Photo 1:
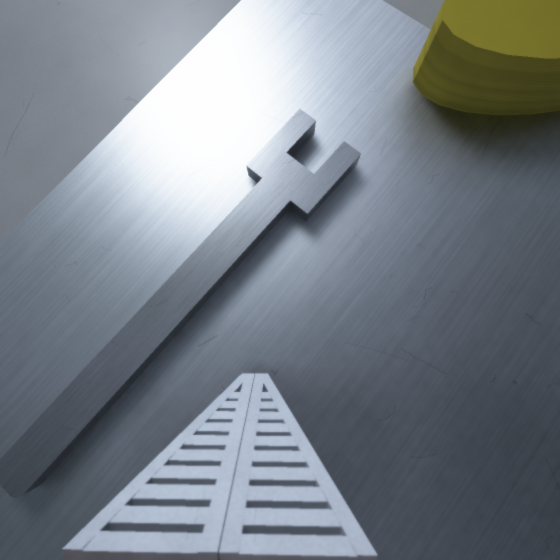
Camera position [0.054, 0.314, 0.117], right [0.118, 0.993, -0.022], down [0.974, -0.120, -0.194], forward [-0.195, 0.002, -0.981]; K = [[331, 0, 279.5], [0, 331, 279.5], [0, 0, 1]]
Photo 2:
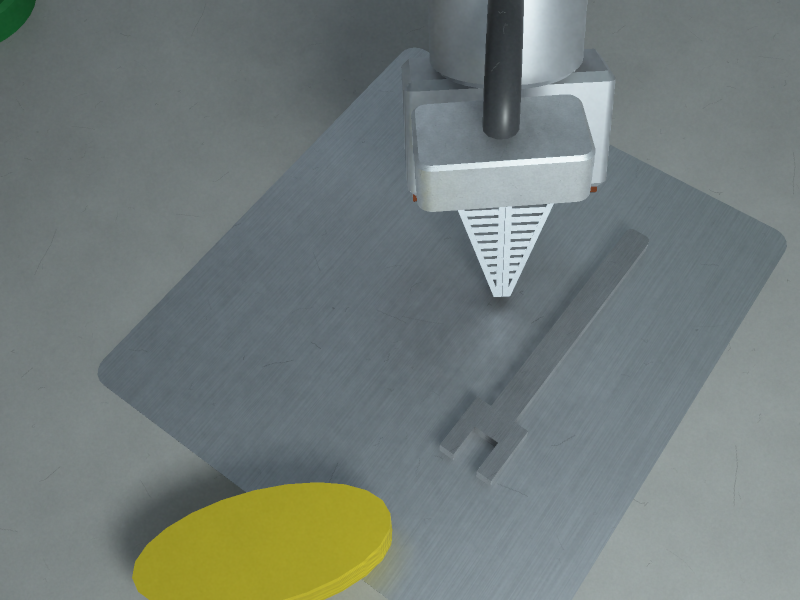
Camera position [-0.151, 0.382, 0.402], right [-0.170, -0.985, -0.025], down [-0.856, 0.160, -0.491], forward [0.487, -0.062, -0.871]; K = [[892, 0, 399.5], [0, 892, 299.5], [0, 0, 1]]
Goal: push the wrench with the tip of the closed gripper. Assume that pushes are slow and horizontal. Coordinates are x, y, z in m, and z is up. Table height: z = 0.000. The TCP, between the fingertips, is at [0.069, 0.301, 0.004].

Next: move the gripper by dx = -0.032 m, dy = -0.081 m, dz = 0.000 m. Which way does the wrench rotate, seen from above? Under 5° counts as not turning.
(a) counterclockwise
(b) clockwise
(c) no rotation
b
